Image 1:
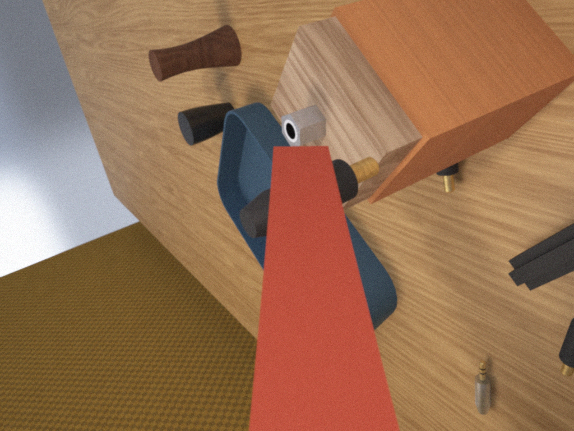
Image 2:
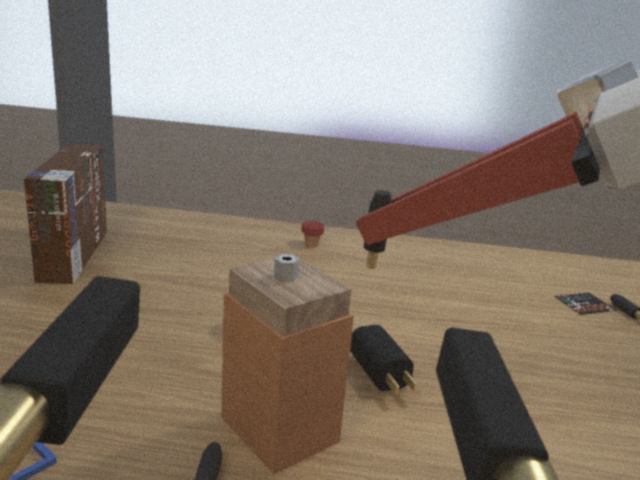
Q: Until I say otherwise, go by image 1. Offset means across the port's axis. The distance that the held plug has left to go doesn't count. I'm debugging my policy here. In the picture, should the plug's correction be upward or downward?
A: Upward
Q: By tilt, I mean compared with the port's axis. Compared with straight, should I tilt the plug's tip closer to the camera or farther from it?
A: Closer to the camera.
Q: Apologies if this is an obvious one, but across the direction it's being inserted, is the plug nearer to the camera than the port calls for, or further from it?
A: nearer
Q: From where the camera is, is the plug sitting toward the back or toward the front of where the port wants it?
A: front
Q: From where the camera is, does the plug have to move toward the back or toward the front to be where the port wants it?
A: back
